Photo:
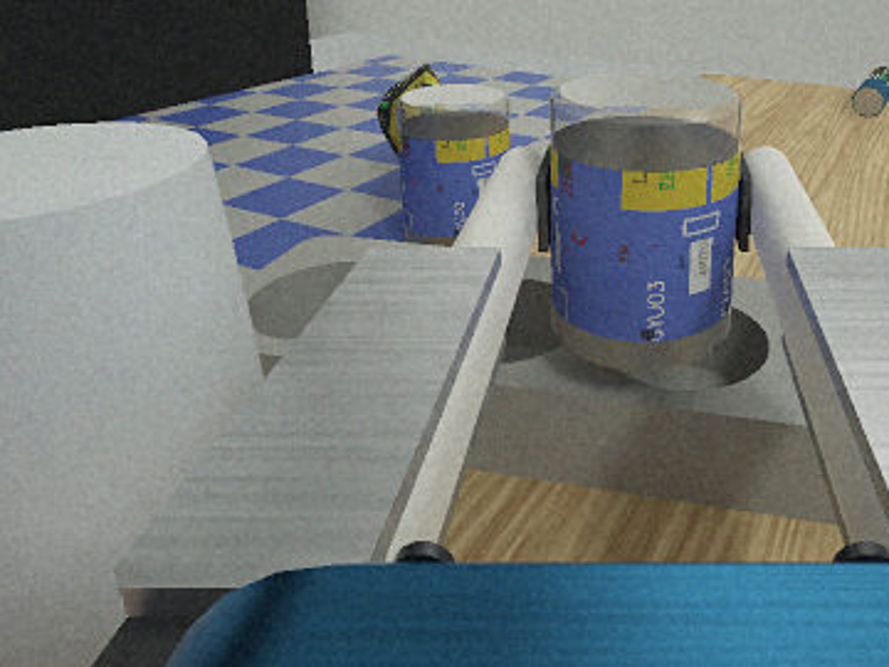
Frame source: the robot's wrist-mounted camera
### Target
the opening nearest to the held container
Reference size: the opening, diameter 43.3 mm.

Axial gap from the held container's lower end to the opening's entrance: 8.5 mm
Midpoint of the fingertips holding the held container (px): (643, 179)
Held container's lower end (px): (640, 325)
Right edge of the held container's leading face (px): (720, 329)
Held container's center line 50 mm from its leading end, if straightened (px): (646, 125)
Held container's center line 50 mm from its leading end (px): (645, 124)
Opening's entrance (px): (683, 338)
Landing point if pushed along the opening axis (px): (639, 356)
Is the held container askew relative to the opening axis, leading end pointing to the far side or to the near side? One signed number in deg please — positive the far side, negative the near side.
0
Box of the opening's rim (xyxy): [598, 296, 769, 390]
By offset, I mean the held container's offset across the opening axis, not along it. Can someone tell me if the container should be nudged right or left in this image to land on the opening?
It should be nudged right.
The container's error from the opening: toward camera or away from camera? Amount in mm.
Toward camera, 9.2 mm.
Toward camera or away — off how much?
9.2 mm toward the camera.
